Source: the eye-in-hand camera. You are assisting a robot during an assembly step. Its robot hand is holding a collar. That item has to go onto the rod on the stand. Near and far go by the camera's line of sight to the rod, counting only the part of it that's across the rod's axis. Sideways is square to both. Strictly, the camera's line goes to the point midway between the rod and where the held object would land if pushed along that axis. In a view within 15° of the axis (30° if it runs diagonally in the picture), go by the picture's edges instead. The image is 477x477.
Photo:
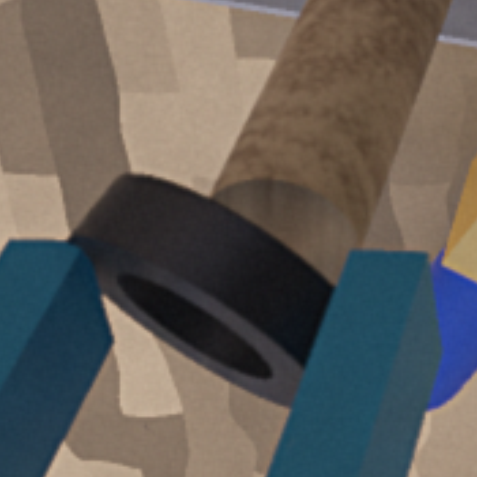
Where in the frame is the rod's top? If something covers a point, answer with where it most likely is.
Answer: (278, 239)
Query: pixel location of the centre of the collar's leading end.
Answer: (241, 262)
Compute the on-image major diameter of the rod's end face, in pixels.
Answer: 164 px
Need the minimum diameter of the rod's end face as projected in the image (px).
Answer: 113 px
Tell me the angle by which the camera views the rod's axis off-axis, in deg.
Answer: 49°
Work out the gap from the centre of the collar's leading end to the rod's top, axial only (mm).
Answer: 7.8 mm
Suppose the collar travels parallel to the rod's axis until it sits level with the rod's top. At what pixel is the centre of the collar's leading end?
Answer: (269, 201)
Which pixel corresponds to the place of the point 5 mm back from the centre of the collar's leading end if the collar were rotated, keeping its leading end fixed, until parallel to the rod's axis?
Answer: (222, 304)
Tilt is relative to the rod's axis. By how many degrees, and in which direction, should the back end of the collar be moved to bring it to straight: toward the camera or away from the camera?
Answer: 26°, toward the camera
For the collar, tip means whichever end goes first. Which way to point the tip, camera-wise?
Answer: Away from the camera.
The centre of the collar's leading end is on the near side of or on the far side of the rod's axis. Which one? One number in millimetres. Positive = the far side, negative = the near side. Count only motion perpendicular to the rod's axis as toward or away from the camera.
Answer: -4.5
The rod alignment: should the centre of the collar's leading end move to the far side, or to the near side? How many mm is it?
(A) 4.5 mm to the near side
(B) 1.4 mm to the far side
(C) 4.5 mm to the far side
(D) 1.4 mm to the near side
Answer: C
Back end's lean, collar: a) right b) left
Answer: b
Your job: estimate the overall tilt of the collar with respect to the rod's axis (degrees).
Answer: 29°
